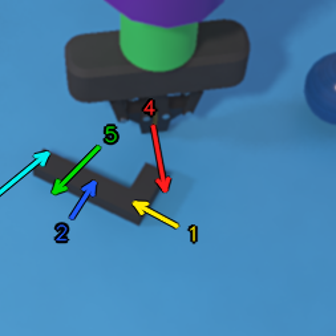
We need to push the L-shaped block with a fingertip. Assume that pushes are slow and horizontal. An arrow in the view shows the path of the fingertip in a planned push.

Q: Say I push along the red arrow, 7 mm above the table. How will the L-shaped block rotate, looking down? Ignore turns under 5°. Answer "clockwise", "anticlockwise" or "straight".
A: clockwise
